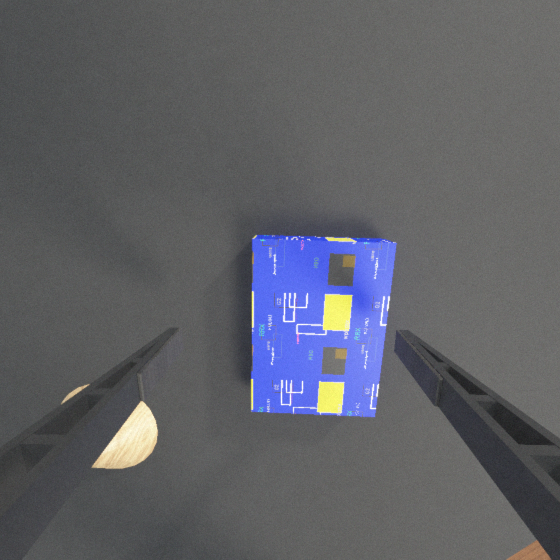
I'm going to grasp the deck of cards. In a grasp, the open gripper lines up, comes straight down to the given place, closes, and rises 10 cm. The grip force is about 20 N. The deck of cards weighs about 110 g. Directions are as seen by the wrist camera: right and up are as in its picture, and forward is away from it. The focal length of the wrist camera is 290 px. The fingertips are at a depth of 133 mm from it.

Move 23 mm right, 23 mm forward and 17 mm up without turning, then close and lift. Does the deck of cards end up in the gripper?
Yes

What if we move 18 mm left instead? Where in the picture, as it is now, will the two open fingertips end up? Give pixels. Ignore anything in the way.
(144, 338) and (355, 340)
